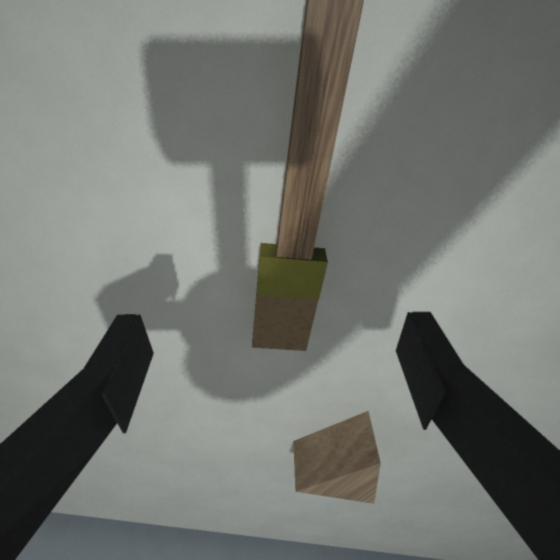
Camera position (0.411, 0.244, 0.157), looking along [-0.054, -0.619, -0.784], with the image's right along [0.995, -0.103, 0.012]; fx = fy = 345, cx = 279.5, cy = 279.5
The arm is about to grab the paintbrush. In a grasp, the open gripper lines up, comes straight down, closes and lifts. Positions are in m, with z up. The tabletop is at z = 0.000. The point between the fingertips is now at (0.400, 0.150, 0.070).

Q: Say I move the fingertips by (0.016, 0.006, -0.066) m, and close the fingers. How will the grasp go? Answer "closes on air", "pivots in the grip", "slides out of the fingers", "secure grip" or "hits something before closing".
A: secure grip

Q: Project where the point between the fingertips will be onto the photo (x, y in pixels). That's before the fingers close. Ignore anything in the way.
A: (305, 225)

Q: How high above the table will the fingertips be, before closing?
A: 0.004 m

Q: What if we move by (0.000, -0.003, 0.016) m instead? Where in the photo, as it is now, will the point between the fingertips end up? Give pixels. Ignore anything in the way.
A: (275, 373)

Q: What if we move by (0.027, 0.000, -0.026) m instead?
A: (338, 282)

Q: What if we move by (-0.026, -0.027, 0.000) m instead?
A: (221, 381)

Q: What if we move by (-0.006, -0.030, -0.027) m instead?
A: (268, 335)

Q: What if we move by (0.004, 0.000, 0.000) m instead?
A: (286, 332)

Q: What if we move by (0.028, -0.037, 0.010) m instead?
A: (353, 409)

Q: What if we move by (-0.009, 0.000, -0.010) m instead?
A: (252, 315)
